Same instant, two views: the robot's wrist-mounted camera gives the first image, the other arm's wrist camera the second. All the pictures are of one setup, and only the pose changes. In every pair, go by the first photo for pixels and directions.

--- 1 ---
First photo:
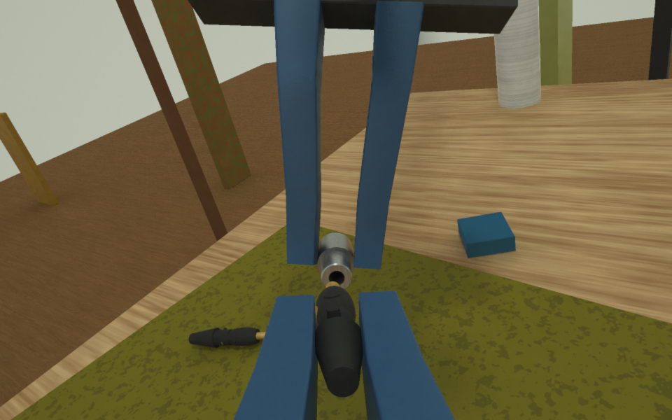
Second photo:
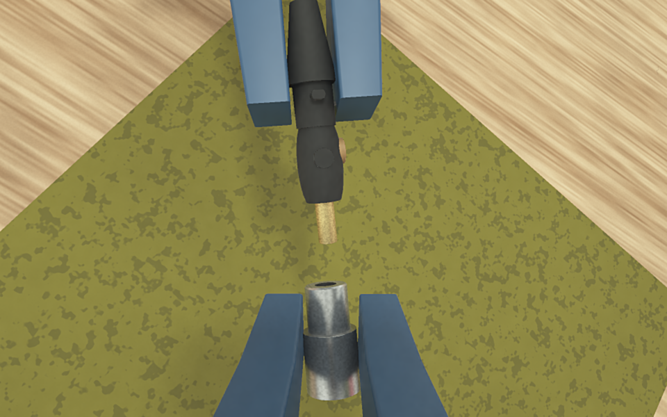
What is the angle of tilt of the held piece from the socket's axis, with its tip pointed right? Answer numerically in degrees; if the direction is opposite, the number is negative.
-2

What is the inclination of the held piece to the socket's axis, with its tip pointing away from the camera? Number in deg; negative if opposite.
8

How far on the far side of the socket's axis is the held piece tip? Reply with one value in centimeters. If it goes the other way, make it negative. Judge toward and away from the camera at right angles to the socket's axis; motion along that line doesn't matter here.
-0.19

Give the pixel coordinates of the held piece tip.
[332, 288]

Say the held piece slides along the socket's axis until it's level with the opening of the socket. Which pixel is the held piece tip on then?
[332, 273]

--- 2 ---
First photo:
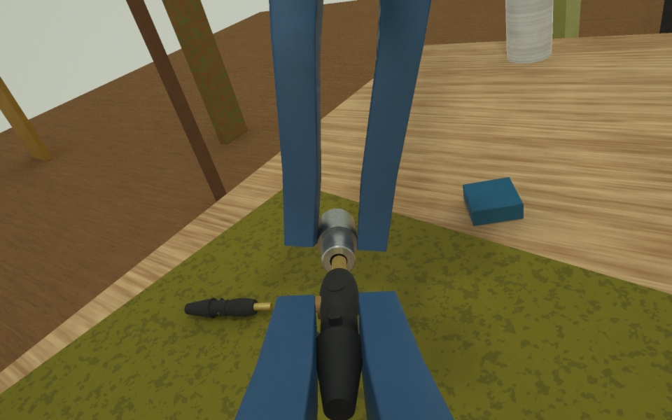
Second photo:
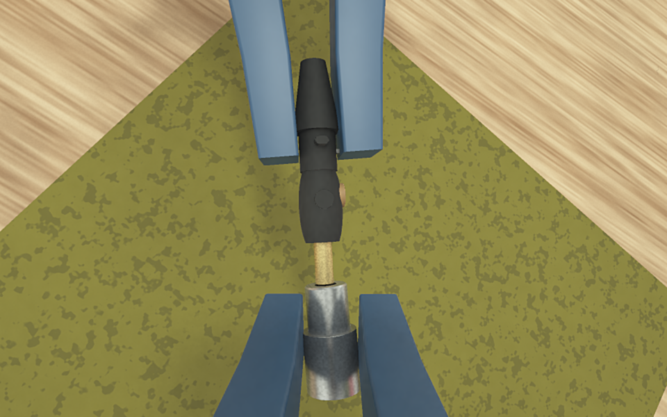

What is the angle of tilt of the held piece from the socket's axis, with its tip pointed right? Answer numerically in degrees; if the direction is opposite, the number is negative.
2

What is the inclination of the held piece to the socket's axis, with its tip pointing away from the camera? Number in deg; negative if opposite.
-2

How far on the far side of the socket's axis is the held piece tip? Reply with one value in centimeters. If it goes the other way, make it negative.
-0.01

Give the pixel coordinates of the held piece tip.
[339, 261]

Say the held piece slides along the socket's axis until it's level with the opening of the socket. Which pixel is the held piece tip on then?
[339, 261]

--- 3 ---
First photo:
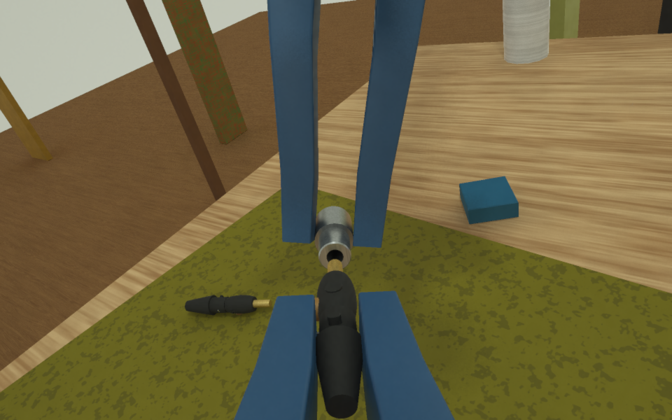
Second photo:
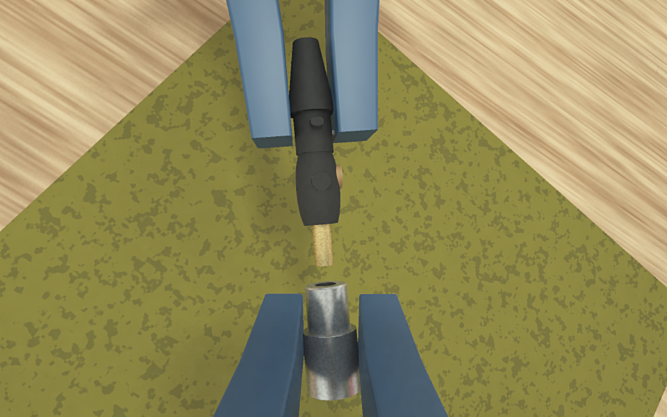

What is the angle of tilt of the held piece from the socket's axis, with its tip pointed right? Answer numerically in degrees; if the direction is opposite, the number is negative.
0

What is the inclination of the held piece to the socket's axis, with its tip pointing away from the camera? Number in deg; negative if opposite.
0

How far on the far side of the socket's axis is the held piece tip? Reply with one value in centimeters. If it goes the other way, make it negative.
0.02

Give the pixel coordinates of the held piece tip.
[334, 265]

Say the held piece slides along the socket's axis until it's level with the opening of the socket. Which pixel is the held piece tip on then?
[334, 257]

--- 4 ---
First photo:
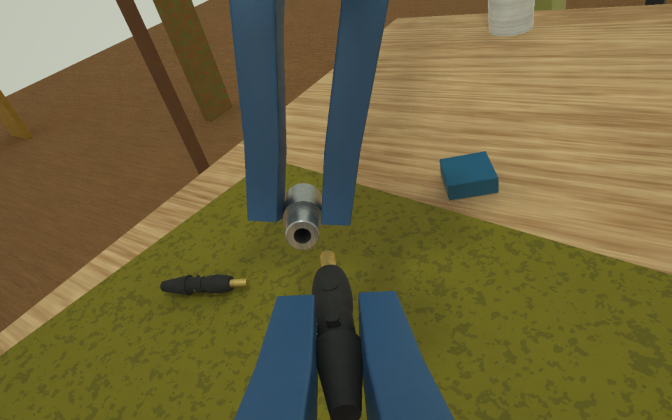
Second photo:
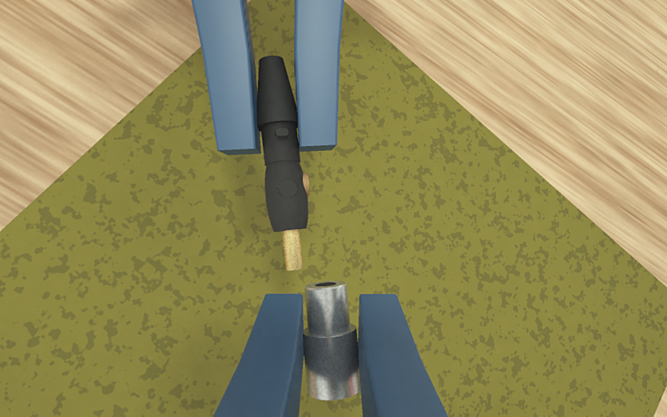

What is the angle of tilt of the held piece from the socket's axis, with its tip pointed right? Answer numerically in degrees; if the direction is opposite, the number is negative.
-2

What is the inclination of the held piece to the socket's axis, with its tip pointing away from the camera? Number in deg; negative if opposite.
-3

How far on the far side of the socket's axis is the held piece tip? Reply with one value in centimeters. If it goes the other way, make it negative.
0.53

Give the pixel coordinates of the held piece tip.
[327, 255]

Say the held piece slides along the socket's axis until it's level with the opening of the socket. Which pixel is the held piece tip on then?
[327, 249]

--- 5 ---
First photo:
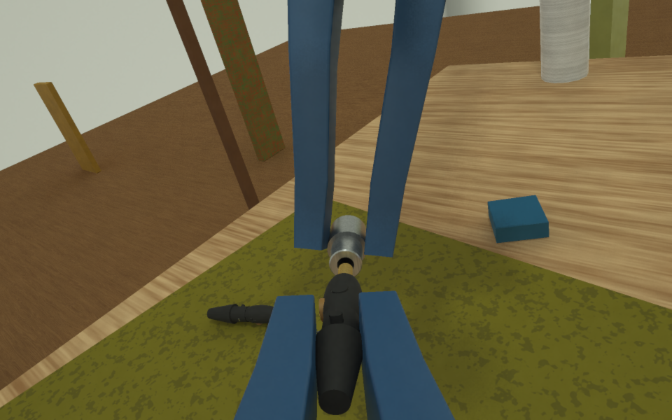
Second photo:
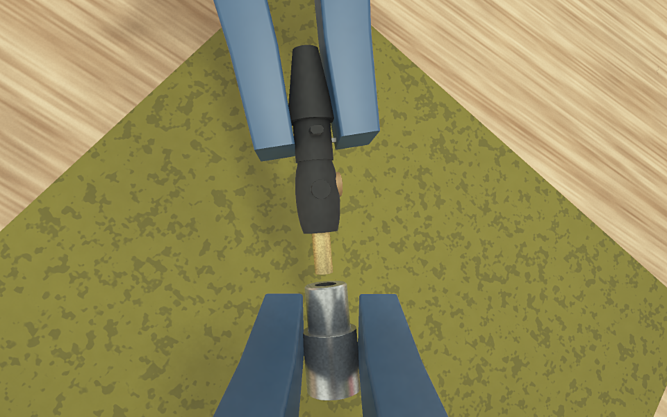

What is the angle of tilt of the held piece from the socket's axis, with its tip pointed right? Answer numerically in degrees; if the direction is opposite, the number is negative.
0

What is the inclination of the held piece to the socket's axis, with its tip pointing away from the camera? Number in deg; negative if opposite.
0

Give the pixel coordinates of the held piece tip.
[345, 269]

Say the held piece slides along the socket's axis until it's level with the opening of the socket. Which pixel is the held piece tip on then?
[346, 265]

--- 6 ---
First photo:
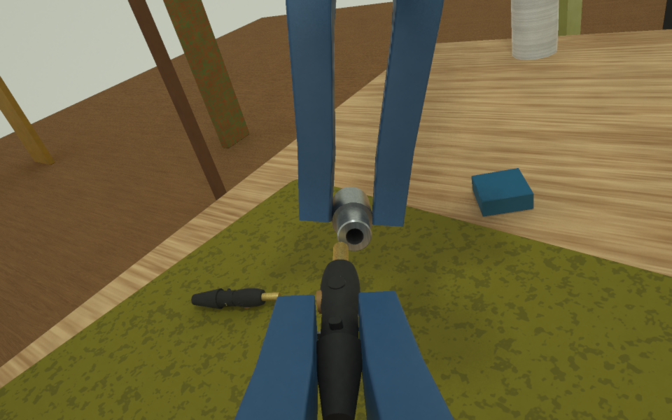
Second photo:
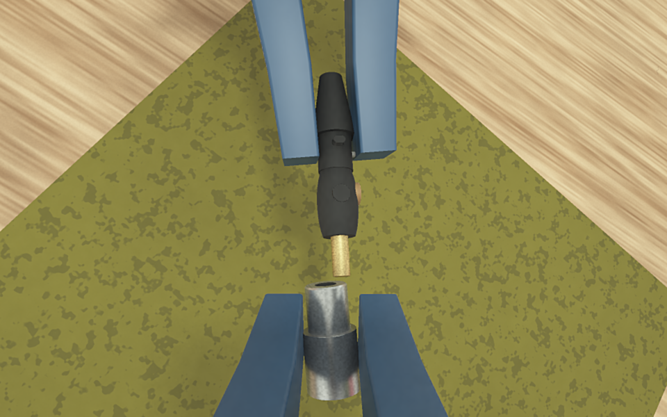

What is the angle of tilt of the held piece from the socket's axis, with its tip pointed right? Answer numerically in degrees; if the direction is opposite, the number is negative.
3

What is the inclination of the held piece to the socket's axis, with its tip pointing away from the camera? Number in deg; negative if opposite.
-12

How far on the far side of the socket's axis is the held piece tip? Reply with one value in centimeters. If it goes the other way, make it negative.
0.27

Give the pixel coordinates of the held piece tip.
[340, 247]

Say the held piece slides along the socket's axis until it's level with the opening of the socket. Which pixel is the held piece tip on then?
[340, 245]
